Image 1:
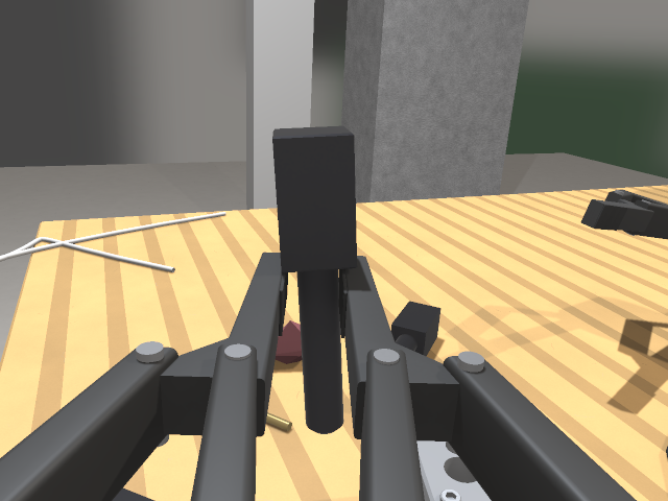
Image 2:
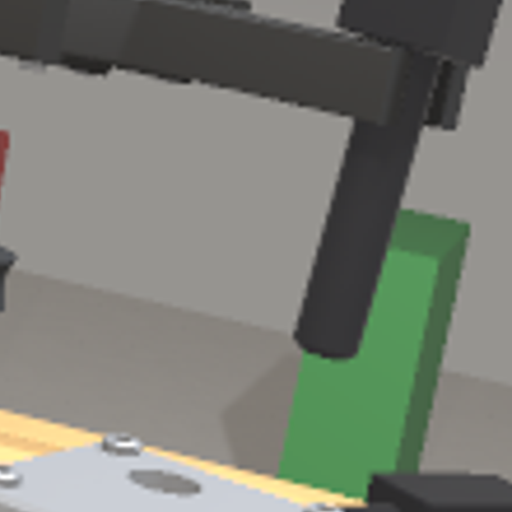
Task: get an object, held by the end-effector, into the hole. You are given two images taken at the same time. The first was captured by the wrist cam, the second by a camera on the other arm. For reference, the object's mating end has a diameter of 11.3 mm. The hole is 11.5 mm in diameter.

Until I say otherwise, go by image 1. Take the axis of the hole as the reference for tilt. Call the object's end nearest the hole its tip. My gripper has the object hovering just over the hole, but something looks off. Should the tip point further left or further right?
Further left.

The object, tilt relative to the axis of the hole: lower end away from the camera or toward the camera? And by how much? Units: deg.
toward, 1.1°

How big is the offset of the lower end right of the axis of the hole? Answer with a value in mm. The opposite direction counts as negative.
-42.5

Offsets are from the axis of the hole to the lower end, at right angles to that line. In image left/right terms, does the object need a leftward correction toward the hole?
No

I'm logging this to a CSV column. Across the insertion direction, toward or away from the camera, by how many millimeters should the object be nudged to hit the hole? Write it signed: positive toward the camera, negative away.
-10.0

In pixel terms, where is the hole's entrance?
(462, 469)

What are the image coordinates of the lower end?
(324, 425)

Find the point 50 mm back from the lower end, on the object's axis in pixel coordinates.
(317, 267)

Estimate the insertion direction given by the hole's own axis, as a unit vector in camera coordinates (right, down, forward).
[-0.05, 0.94, 0.34]

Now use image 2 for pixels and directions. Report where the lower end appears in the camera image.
(322, 354)

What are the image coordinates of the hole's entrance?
(165, 482)

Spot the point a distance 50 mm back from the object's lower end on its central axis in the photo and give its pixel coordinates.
(405, 62)

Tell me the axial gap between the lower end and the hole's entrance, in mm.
16.2 mm

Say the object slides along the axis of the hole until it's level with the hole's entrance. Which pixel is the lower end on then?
(303, 447)

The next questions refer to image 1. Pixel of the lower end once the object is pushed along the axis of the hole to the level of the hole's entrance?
(322, 469)

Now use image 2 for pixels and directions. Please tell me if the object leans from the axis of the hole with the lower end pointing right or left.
left
